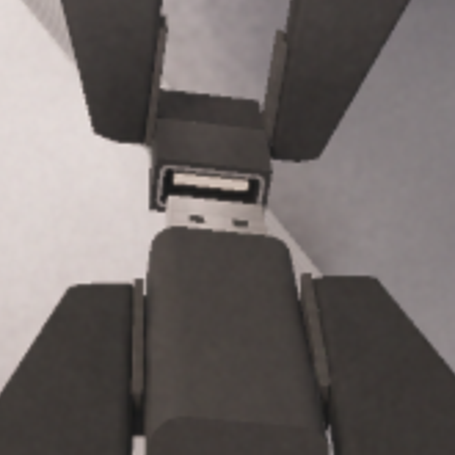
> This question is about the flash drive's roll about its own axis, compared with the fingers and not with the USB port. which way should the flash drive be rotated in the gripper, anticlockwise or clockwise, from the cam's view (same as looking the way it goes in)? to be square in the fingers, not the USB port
anticlockwise
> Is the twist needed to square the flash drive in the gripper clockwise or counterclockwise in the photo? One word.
counterclockwise
